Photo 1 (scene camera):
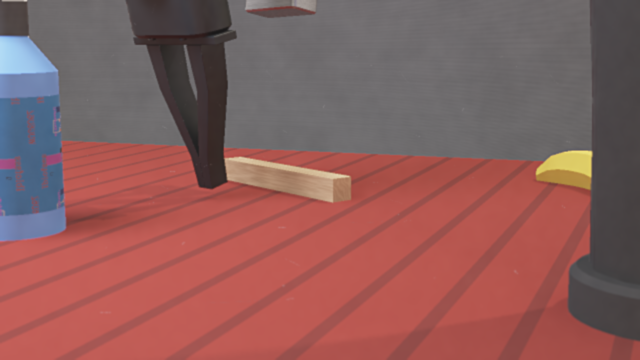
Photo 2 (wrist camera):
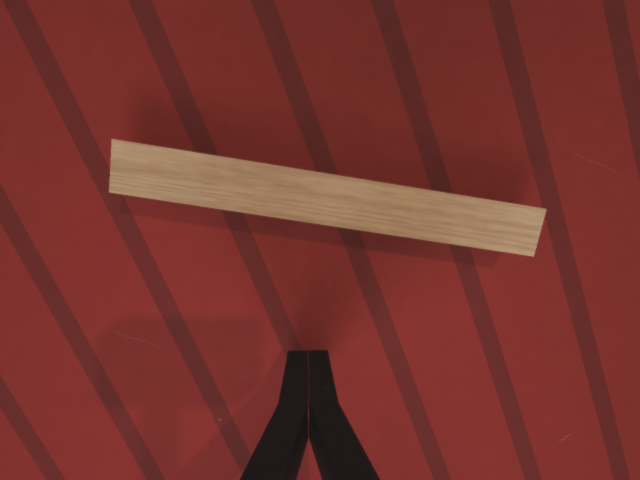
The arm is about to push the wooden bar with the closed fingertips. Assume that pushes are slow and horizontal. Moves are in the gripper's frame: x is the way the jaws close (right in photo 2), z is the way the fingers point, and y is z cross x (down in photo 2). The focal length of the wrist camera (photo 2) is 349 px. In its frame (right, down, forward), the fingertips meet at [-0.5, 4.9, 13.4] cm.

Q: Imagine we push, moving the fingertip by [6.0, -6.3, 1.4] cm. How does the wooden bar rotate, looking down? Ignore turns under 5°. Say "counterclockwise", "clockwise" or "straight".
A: counterclockwise
